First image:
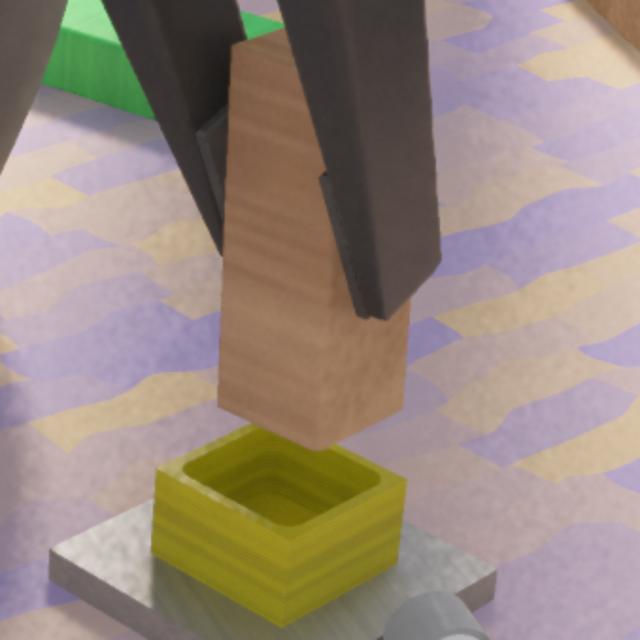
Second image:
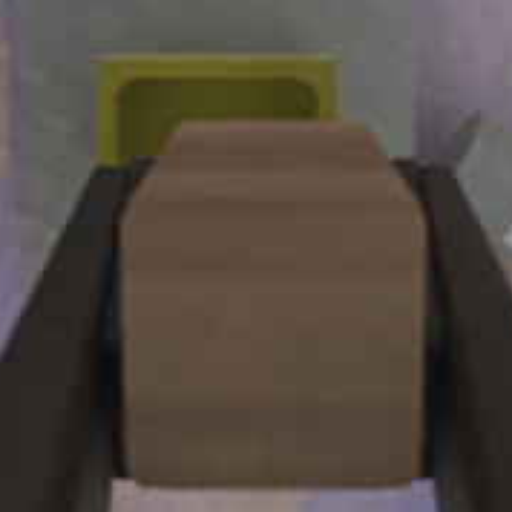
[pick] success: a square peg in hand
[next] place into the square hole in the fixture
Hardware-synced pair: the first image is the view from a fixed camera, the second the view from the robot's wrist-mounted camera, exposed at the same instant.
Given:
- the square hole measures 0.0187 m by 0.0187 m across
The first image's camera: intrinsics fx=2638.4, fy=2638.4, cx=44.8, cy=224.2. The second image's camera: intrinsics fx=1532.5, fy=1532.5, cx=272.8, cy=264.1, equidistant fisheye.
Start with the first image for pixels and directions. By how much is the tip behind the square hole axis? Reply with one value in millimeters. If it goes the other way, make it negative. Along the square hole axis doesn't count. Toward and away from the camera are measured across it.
-4.3
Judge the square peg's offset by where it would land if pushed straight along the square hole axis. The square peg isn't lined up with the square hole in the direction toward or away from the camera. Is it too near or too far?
Too near
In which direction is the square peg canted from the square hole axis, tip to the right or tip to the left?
right
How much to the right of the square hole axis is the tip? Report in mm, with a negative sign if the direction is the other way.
2.6
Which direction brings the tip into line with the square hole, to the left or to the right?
left
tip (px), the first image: x=309, y=406
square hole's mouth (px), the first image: x=281, y=473
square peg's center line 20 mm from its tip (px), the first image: x=318, y=252
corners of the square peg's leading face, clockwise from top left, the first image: x=212, y=404, x=302, y=362, x=407, y=407, x=318, y=452
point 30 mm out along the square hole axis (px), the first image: x=302, y=253
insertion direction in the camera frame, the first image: [-0.04, 0.90, 0.42]
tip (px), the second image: x=273, y=219
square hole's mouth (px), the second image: x=216, y=179
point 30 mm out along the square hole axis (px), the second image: x=219, y=233
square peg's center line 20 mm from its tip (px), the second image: x=273, y=263
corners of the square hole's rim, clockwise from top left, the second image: x=112, y=77, x=319, y=77, x=317, y=280, x=114, y=280
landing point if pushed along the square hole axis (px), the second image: x=267, y=198
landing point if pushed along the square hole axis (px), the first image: x=301, y=493
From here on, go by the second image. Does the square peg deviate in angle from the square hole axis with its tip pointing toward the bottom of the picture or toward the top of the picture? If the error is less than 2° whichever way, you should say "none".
none
